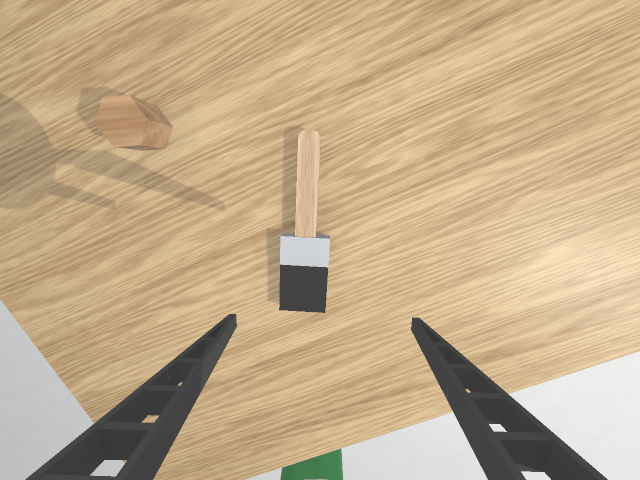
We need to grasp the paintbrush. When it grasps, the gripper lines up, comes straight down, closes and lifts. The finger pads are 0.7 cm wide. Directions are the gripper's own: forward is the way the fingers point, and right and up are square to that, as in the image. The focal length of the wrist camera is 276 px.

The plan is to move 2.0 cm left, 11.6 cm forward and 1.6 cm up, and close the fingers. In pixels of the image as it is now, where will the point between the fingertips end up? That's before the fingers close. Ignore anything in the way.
(302, 238)

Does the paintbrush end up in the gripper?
Yes.

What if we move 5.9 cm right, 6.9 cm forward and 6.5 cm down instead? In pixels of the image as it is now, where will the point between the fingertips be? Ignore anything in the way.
(396, 352)

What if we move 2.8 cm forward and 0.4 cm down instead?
(323, 303)

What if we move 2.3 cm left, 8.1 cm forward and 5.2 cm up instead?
(293, 201)

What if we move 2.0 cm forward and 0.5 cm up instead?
(323, 295)

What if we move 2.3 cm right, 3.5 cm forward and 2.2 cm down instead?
(359, 325)

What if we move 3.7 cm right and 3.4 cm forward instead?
(383, 294)

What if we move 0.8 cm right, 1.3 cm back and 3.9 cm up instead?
(342, 255)

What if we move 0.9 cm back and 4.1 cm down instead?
(322, 405)
